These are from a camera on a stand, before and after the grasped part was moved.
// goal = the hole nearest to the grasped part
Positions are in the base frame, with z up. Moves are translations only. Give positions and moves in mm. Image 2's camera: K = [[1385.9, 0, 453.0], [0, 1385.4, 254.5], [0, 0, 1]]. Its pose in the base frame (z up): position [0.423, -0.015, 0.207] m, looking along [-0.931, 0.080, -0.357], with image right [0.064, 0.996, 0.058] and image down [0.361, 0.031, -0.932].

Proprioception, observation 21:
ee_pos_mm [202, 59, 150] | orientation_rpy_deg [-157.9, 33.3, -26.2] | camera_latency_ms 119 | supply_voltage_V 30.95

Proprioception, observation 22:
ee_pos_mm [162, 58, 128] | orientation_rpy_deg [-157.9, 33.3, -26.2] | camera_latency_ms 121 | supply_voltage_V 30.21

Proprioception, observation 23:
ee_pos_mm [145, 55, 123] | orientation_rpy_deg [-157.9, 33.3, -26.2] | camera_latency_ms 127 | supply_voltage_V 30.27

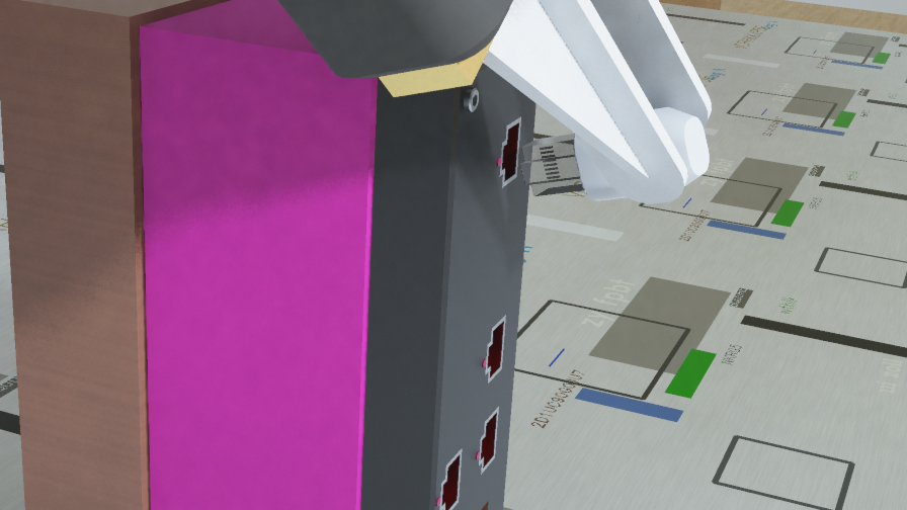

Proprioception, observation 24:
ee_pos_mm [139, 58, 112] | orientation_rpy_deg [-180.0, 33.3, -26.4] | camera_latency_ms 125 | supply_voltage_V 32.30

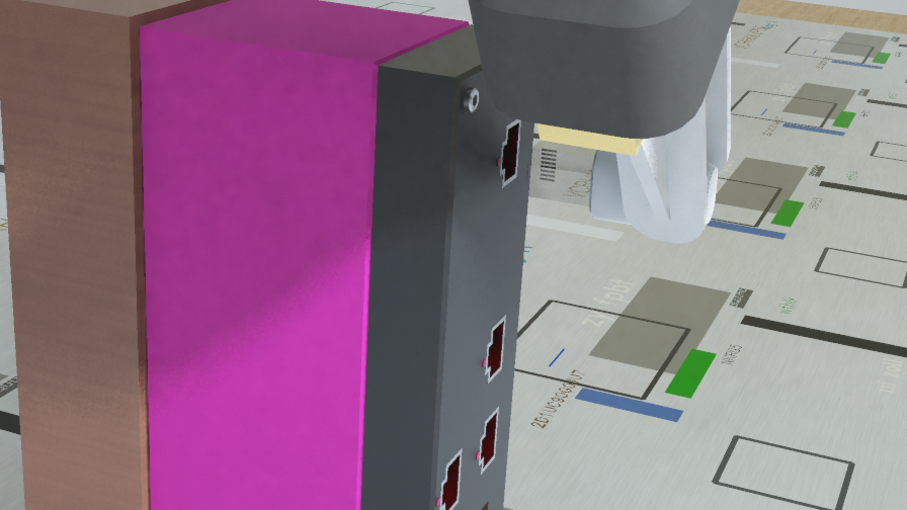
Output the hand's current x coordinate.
139 mm
